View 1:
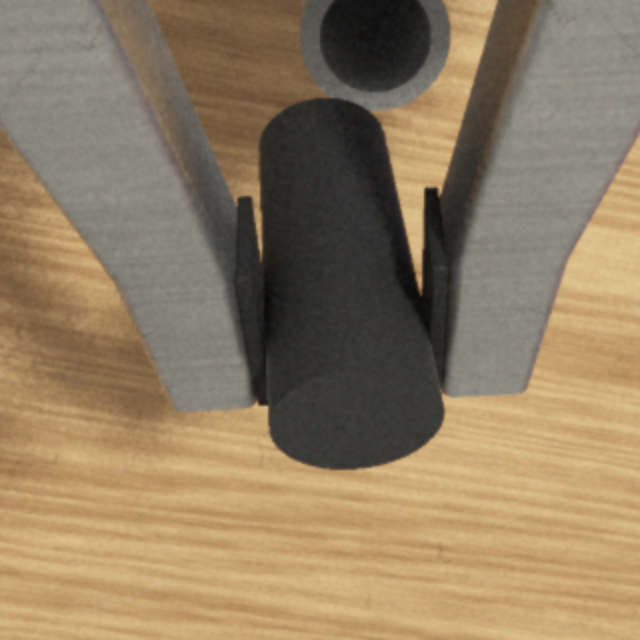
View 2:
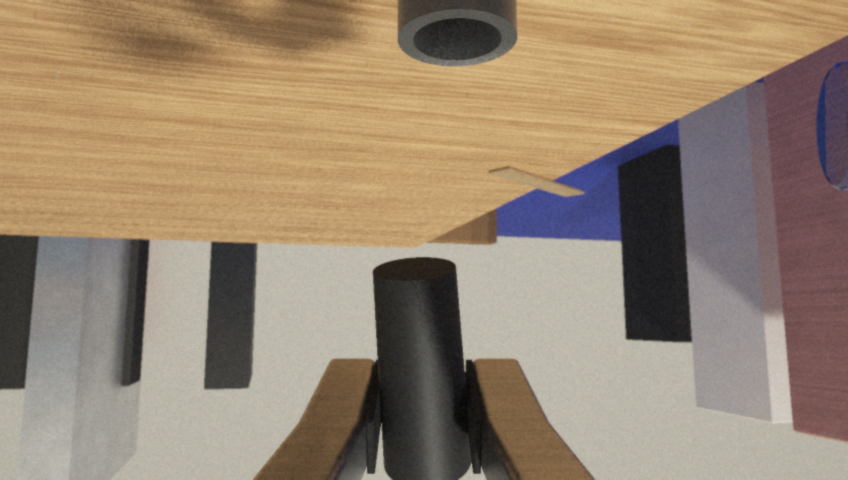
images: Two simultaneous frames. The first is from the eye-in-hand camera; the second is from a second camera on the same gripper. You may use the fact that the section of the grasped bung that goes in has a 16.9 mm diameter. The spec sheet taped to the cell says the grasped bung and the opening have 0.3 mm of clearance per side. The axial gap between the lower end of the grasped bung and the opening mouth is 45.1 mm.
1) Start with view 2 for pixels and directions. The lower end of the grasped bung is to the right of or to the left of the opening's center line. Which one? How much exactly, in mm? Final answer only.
8.4 mm left
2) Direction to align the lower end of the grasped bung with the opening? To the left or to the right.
Right
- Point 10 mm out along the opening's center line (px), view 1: (378, 57)
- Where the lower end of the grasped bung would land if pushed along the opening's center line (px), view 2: (414, 41)
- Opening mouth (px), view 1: (375, 38)
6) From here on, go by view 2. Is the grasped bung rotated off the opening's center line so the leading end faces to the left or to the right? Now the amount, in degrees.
3° left
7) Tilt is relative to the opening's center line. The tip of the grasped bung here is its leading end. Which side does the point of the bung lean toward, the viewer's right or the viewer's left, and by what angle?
The viewer's left, 3°
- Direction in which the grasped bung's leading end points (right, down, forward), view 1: [-0.11, -0.77, 0.62]
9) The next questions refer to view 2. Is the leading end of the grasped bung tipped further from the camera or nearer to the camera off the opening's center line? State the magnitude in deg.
21° nearer
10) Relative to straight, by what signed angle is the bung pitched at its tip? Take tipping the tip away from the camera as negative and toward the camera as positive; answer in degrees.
+21°
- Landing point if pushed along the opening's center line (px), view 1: (321, 42)
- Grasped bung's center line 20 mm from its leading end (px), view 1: (337, 268)
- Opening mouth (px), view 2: (457, 40)
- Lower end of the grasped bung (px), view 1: (322, 147)
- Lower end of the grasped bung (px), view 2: (414, 268)
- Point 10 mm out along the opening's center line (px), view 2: (457, 89)
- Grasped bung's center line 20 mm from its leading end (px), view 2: (421, 366)
